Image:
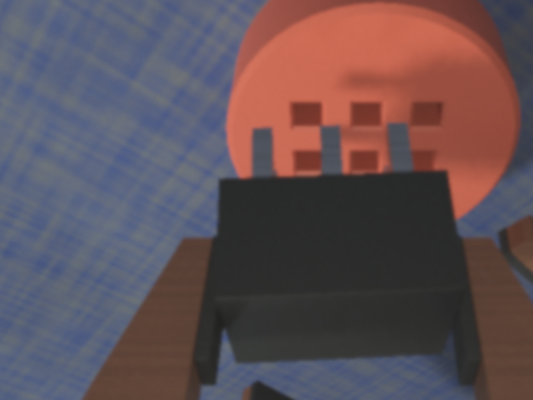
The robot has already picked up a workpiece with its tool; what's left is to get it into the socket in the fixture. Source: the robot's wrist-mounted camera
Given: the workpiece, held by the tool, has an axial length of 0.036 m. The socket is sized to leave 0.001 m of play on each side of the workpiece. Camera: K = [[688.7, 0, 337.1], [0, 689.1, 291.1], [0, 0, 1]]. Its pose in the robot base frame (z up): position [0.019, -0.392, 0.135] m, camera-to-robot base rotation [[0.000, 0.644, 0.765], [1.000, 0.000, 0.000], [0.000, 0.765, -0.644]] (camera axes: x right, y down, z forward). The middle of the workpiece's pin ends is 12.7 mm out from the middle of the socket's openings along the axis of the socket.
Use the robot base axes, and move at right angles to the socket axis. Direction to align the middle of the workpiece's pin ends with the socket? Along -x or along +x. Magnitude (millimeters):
+x, 7 mm

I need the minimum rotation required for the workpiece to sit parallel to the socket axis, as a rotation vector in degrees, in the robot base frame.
[3, -12, 0]

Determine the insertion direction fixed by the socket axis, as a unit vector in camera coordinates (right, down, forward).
[0.00, -0.77, 0.64]

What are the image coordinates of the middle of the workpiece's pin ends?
[330, 153]

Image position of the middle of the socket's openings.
[366, 140]

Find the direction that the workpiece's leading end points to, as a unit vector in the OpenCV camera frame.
[-0.05, -0.88, 0.47]

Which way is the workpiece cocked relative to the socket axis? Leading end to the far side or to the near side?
Near side

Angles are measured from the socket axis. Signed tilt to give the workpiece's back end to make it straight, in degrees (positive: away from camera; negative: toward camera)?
-12°

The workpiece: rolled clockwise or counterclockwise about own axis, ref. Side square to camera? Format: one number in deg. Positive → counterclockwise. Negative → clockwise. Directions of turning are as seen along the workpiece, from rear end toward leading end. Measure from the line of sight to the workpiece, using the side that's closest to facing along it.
-2

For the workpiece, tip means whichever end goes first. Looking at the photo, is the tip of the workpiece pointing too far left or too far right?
It's pointing too far left.

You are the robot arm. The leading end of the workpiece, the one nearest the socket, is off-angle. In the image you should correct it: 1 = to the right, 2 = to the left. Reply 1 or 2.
1

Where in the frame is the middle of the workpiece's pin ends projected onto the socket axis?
[368, 181]

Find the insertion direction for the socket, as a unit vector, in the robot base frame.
[0.00, 0.00, -1.00]

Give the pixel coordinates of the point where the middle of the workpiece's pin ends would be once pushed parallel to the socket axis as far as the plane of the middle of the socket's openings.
[330, 113]

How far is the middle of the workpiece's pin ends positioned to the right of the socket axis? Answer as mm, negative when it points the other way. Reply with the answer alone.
-7

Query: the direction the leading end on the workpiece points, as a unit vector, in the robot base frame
[-0.21, -0.05, -0.98]

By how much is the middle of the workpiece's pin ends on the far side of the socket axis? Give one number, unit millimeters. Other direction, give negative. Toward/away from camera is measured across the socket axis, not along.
-7

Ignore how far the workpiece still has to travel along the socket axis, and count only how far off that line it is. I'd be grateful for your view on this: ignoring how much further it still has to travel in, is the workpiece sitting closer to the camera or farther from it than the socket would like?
closer
